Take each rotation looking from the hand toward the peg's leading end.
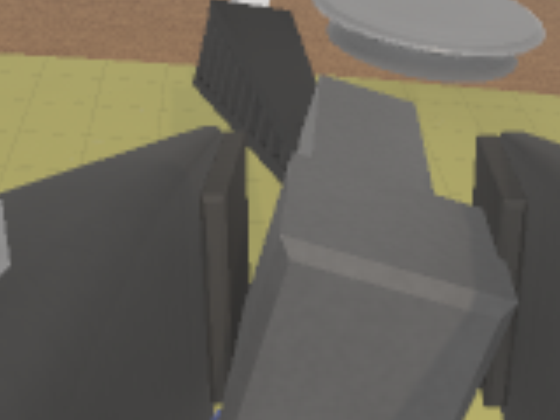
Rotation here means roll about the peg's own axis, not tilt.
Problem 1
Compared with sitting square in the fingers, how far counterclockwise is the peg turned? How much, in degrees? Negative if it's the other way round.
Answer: -16.9

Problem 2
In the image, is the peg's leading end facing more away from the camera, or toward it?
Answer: away
